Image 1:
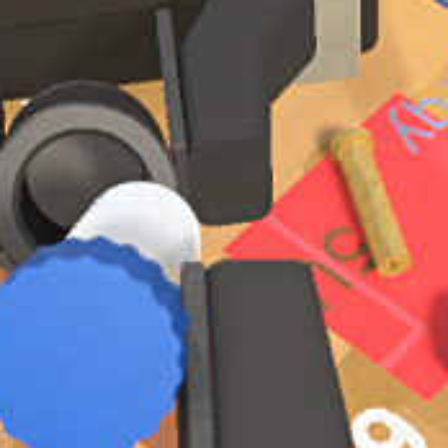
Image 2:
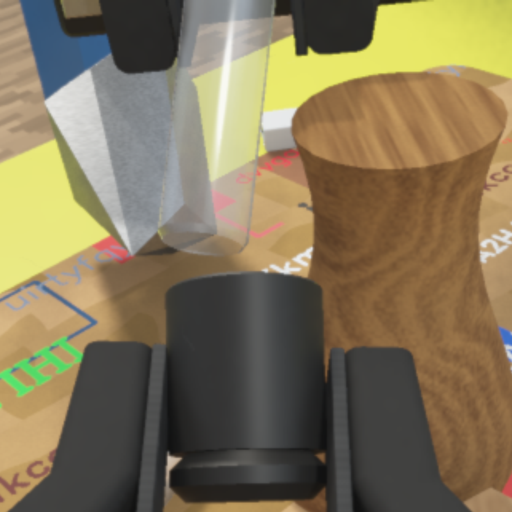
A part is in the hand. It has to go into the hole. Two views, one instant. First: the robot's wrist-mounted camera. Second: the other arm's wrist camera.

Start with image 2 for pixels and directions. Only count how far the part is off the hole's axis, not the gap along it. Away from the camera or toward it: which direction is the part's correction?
Toward the camera.

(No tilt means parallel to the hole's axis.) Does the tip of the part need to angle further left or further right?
Further right

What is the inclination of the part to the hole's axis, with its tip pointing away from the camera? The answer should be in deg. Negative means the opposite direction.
1

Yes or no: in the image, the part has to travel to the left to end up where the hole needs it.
No

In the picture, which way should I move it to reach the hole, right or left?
right
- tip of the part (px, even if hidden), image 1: [141, 241]
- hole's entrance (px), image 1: [84, 201]
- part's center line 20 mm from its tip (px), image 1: [118, 284]
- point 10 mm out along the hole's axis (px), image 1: [84, 218]
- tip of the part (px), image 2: [202, 244]
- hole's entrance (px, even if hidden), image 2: [243, 291]
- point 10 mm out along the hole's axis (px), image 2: [241, 214]
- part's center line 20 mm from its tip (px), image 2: [219, 95]
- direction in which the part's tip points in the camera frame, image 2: [-0.11, 0.99, -0.02]
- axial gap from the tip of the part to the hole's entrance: 7 mm
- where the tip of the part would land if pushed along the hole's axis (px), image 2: [203, 298]
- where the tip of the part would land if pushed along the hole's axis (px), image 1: [139, 227]

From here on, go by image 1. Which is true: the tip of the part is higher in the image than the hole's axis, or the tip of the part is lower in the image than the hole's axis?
lower

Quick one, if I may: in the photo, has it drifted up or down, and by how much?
Down, 3 mm
